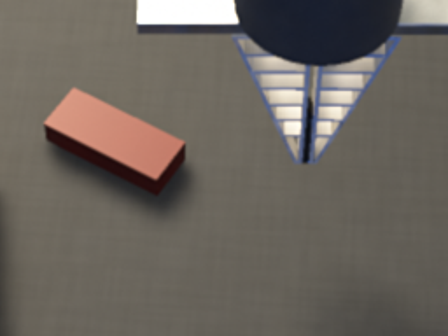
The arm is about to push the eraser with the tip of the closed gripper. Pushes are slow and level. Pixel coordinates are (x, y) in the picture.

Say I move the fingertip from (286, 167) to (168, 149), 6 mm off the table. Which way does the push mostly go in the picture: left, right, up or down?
left

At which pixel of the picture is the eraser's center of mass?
(114, 141)

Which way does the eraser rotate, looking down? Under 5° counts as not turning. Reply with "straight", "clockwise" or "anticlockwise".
straight
